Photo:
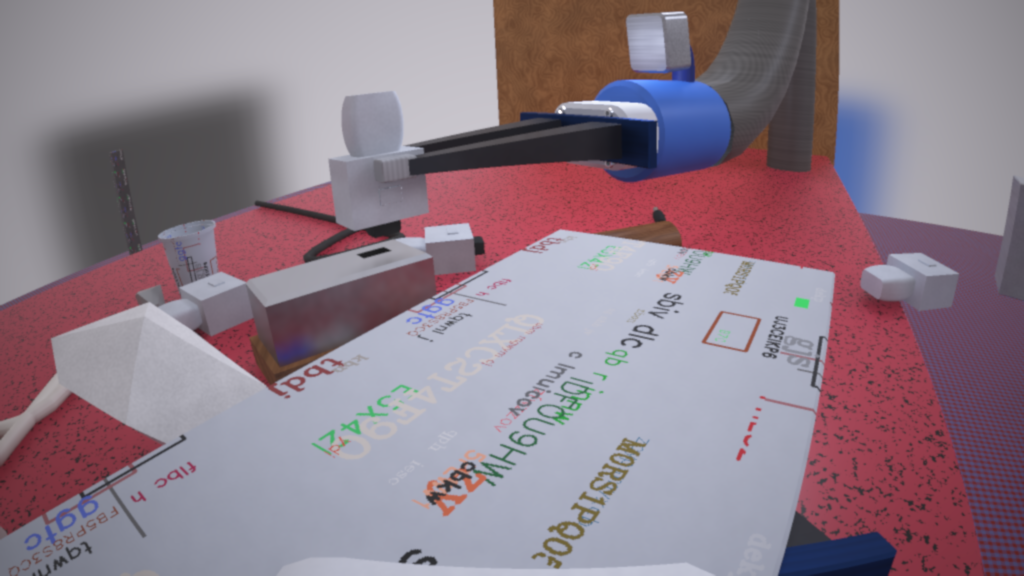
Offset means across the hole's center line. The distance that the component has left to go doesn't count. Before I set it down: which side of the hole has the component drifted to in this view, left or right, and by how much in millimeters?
Right, 5 millimeters
